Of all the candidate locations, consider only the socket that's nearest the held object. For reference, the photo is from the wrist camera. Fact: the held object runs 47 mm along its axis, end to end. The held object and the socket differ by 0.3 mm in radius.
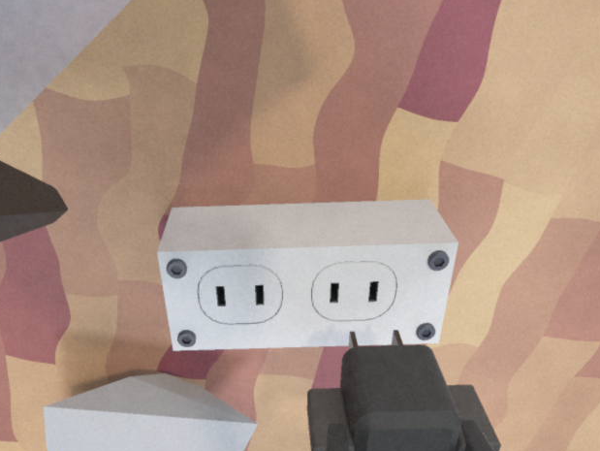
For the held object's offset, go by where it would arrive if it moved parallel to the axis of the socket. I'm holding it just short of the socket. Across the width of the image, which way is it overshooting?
To the right.
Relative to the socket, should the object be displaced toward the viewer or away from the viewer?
Toward the viewer
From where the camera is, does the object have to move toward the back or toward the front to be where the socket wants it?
front
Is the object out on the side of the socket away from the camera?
Yes
